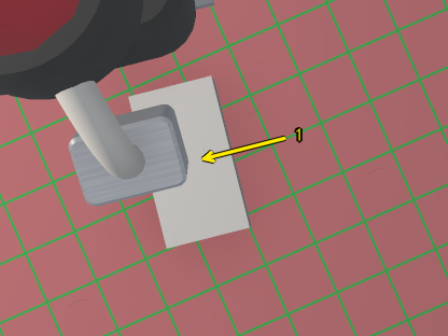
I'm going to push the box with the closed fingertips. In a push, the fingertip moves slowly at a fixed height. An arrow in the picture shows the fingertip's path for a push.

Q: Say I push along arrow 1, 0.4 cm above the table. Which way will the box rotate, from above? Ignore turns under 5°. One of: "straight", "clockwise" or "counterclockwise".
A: straight
